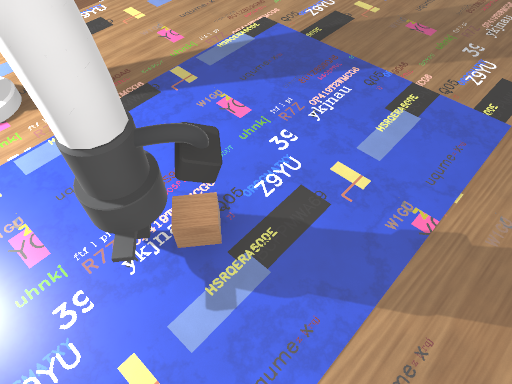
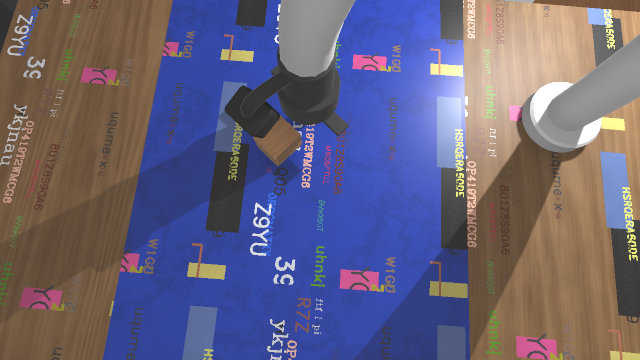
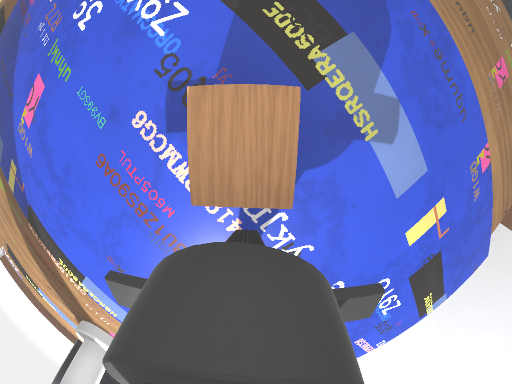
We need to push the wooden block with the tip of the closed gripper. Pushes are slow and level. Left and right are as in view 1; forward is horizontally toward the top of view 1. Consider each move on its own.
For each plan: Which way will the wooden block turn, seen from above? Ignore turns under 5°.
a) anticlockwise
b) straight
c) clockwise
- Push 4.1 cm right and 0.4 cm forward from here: b
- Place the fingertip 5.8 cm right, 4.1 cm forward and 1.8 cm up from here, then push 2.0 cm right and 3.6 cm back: c
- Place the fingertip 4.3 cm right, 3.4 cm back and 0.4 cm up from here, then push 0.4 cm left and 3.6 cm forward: c
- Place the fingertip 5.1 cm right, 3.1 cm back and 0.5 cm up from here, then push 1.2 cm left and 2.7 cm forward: c
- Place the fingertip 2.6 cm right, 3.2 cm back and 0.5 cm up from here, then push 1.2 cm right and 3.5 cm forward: c
